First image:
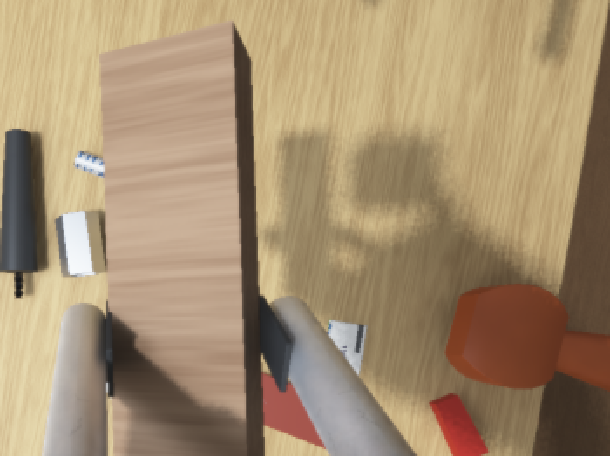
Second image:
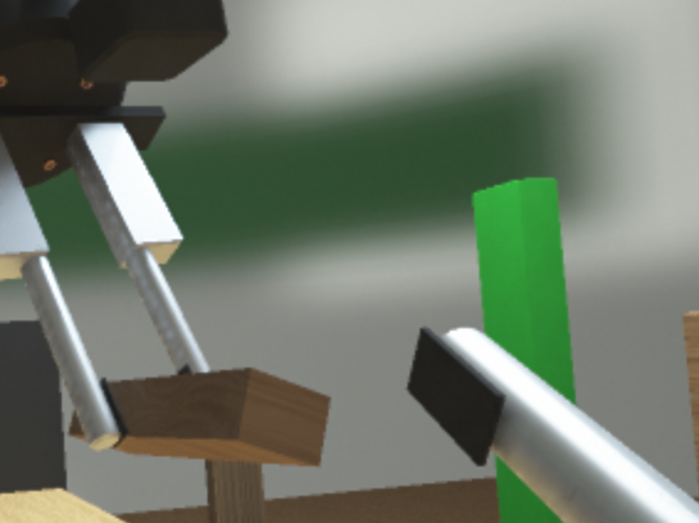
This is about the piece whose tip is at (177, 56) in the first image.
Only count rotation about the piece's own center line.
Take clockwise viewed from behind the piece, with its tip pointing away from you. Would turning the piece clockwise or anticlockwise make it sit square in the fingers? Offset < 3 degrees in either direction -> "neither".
clockwise
